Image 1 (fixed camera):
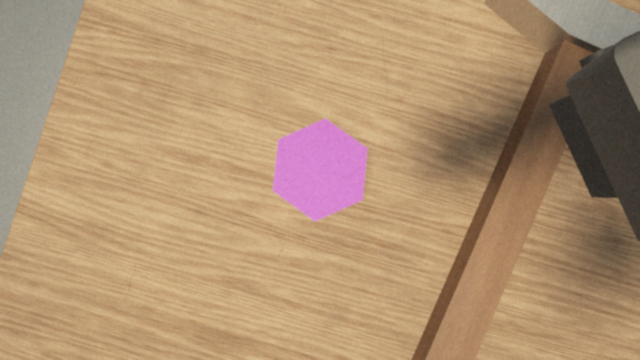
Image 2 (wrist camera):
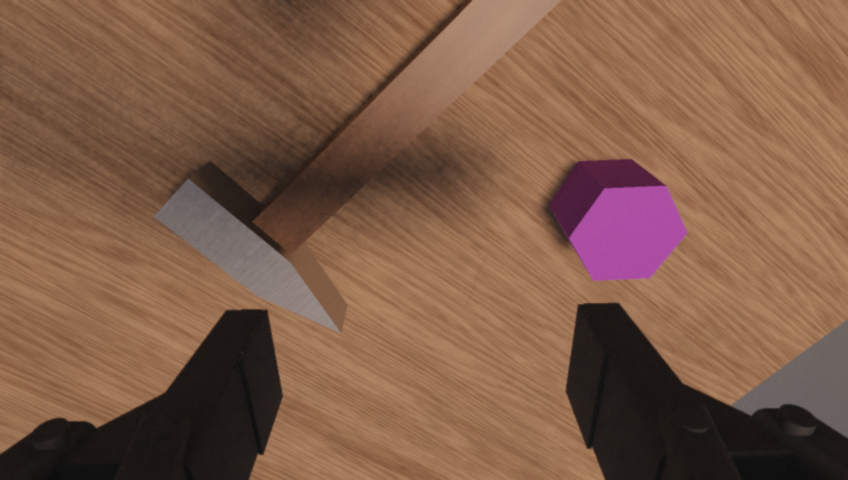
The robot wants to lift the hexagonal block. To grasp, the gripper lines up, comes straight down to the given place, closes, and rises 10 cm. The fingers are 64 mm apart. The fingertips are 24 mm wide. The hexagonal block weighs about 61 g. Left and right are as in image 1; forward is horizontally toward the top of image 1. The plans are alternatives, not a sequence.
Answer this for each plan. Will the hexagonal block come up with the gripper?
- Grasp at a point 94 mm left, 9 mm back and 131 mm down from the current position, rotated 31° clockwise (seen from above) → Yes
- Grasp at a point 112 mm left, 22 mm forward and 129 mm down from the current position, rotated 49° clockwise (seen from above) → No
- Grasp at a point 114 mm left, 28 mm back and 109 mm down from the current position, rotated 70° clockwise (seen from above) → No
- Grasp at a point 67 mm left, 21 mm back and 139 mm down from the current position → No
